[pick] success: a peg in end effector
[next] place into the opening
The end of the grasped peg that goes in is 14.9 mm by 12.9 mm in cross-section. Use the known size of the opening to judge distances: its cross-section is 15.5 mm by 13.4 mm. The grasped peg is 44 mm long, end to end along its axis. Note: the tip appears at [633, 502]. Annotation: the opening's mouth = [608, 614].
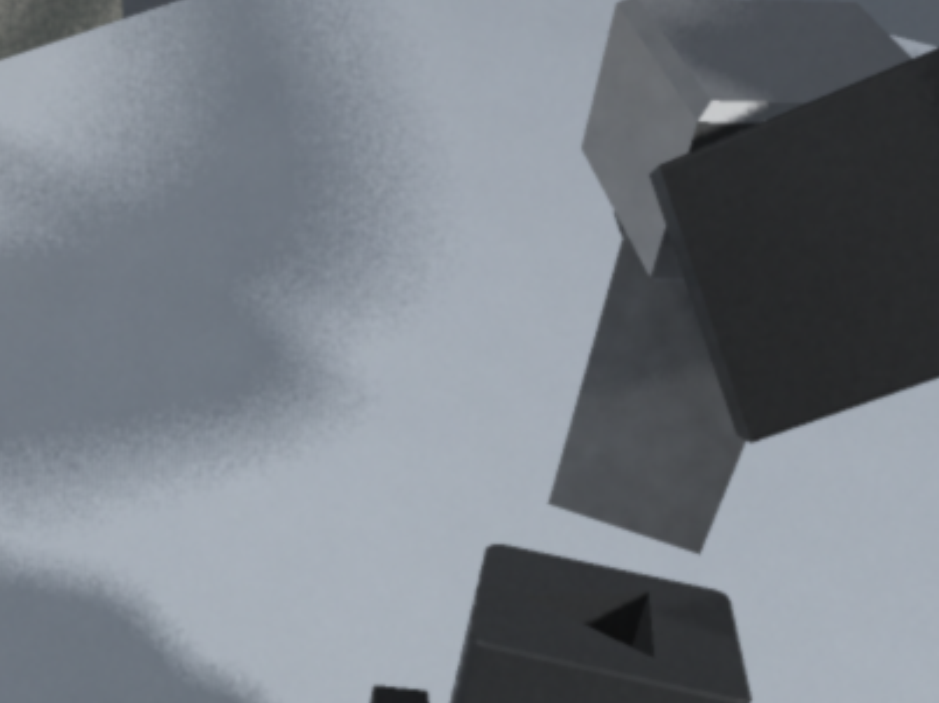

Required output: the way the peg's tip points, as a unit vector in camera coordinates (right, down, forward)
[-0.07, 0.69, 0.72]
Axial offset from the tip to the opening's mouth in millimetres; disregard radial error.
14.0 mm
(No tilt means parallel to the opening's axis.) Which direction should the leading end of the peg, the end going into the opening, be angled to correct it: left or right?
right
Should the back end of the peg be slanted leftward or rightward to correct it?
It should be slanted leftward.
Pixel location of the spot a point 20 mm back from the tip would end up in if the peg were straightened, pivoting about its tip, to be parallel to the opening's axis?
[691, 299]
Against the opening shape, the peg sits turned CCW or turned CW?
CCW
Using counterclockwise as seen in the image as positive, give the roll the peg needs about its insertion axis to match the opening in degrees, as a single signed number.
-20
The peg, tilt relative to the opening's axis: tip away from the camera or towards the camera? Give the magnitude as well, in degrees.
18° away
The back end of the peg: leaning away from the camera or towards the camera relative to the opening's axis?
Towards
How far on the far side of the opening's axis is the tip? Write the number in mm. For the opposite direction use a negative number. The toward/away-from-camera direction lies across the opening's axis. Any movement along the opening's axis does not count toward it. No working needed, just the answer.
-3.8
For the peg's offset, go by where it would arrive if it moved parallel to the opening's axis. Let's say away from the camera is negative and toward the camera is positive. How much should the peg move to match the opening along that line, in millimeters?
-3.8 mm
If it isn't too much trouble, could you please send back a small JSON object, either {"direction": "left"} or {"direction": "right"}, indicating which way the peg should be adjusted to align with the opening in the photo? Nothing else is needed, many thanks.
{"direction": "right"}
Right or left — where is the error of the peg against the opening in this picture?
Left
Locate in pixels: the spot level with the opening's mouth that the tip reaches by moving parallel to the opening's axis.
[597, 627]
